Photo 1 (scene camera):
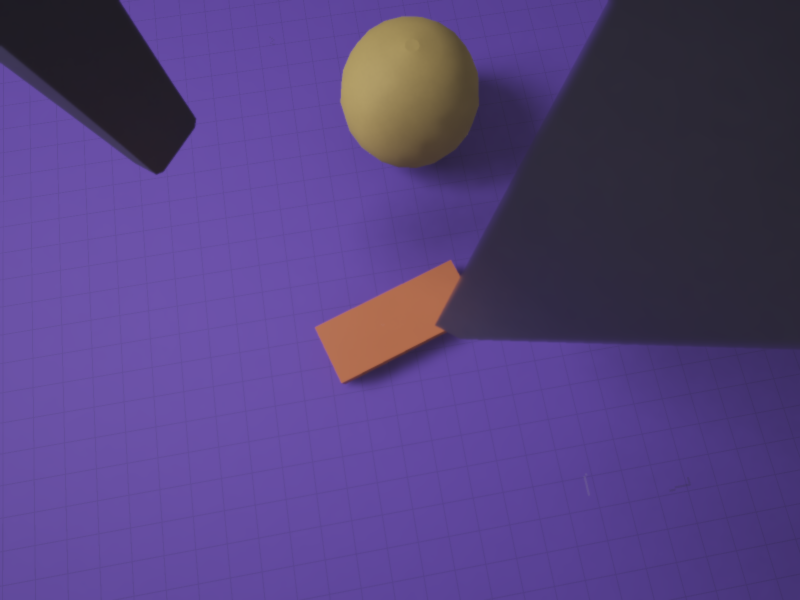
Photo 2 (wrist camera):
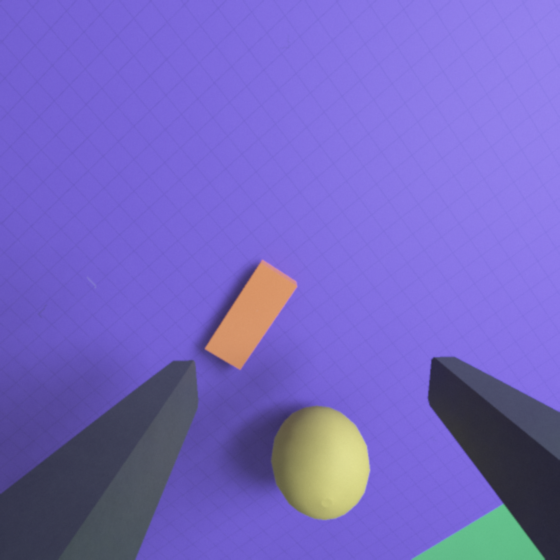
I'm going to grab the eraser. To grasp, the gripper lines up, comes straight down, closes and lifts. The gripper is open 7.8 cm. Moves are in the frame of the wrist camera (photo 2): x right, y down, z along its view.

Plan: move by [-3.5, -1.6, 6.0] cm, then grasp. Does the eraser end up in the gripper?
Yes

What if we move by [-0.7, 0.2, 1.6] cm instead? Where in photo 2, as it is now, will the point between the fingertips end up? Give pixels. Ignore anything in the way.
[291, 370]

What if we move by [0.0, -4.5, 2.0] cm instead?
[307, 253]

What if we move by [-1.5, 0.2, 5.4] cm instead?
[272, 349]

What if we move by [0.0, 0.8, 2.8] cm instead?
[305, 376]
